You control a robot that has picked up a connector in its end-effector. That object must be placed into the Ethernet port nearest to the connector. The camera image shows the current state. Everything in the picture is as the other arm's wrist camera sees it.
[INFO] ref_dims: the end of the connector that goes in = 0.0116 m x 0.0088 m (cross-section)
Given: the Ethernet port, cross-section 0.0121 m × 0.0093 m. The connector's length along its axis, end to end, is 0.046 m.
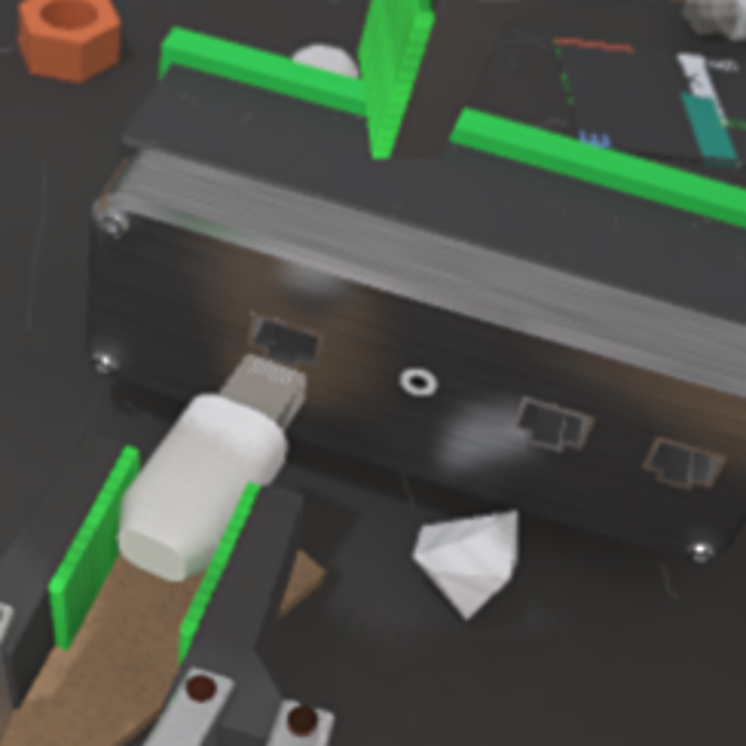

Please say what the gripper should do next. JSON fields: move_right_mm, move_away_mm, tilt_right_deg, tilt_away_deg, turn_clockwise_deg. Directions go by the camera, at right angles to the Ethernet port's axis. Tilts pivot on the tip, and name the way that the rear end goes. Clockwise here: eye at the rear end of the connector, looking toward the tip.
{"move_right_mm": -1.3, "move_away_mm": 2.3, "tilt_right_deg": 8, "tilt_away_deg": -2, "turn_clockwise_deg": 5}
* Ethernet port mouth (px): (285, 340)
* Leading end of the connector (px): (276, 375)
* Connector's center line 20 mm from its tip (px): (225, 449)
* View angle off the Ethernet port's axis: 47°
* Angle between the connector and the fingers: 8°
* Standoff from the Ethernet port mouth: 11.1 mm
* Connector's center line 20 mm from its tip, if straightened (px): (240, 454)
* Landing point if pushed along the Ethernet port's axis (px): (294, 335)
